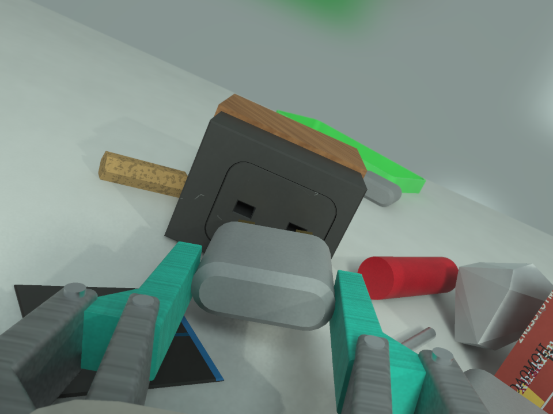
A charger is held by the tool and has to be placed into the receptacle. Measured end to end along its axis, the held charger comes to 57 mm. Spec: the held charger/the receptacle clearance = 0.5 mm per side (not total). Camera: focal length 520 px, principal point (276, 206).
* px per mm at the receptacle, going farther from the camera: 2.4
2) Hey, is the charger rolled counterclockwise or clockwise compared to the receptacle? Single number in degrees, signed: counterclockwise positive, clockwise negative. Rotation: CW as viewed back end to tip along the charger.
14
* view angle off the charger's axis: 20°
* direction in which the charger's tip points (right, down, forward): [0.06, -0.30, 0.95]
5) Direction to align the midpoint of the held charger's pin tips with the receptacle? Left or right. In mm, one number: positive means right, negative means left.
-2.6
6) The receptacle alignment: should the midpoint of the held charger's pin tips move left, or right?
left
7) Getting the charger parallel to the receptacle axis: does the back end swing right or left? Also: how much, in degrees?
0°
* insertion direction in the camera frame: [0.06, -0.30, 0.95]
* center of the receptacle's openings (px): (269, 220)
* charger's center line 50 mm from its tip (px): (264, 289)
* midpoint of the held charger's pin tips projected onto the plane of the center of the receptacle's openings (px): (275, 224)
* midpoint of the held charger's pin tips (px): (274, 230)
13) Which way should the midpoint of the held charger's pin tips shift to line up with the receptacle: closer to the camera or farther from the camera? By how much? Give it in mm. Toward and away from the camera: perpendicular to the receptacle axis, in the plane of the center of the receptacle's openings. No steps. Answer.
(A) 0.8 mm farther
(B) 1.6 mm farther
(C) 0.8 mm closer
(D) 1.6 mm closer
C
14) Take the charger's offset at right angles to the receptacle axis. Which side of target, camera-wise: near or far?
Far.
